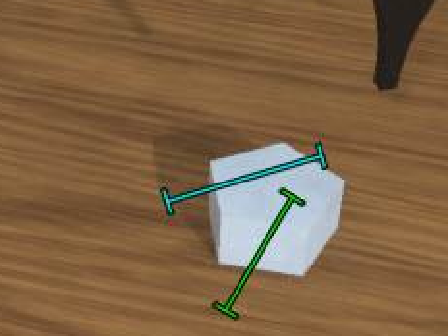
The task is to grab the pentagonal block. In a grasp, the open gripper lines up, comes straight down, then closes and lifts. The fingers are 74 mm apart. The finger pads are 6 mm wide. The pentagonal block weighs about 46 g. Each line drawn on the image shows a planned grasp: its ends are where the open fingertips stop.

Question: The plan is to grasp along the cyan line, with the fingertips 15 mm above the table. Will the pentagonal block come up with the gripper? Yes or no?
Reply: Yes
